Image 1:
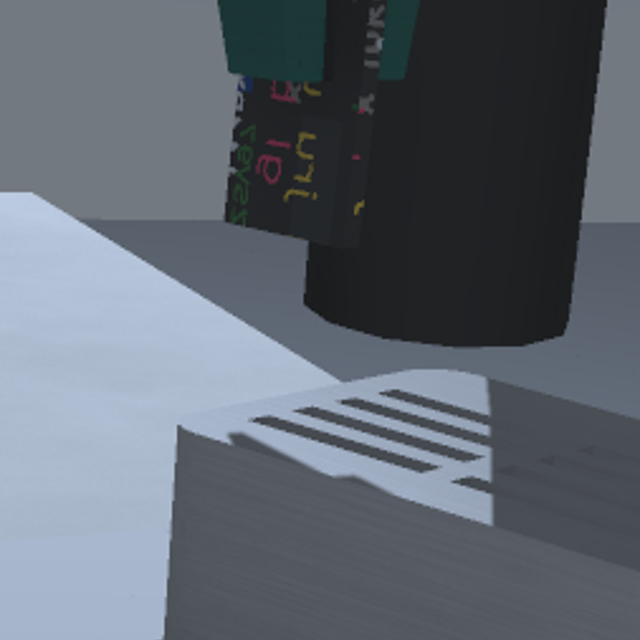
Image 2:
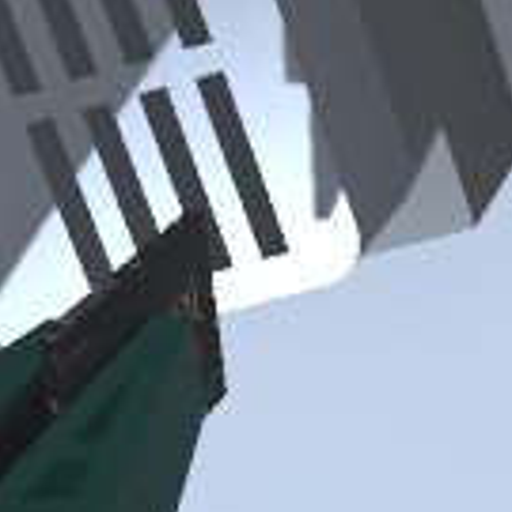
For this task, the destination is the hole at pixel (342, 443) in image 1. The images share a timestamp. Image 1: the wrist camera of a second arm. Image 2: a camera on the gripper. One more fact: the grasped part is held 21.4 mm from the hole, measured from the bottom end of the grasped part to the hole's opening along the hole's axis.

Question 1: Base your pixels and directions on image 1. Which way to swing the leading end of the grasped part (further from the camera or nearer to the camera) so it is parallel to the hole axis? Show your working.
If it were straight, the grasped part would be seen about 79° from end-on
It's seen about 86° from end-on
Its rear end leans 86 - 79 = 7° further from the camera, so its leading end points nearer to the camera
So: Further
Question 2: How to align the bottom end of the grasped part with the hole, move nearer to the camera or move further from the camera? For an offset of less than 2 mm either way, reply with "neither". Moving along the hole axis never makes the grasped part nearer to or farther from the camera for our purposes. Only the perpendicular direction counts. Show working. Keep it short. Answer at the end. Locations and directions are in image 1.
Image 1: leading end at (289, 235), hole at (342, 443)
Image 2: leading end at (208, 302), hole at (243, 166)
Let g be the gap along the axis, d the offset away from image 1's camera, and s the offset to the right in image 1
s ≈ -8.1 mm
In image 1 it looks 22.5 mm out along the axis: 0.97 g + 0.25 d = 22.5
In image 2 it looks 13.5 mm out along the axis: 0.43 g + 0.87 d + 0.24 s = 13.5
Solving: g = 21.3 mm, d = 7.2 mm
So: Nearer
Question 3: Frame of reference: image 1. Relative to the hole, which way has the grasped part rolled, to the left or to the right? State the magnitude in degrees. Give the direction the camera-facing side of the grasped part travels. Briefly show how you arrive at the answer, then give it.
Across its leading end, its midline runs from (281, 235) to (296, 236)
Matched to the hole, that would run from (283, 235) to (295, 236)
So it's rolled about 16° to the left
So: 16° left
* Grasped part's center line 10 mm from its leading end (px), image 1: (299, 144)
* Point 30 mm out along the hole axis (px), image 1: (367, 175)
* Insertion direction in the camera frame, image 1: [-0.09, 0.91, 0.40]
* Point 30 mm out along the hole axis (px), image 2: (149, 244)
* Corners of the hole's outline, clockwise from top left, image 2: (194, 78), (223, 70), (290, 252), (262, 260)
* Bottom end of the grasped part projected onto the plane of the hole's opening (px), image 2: (268, 241)
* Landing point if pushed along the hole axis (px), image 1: (274, 421)
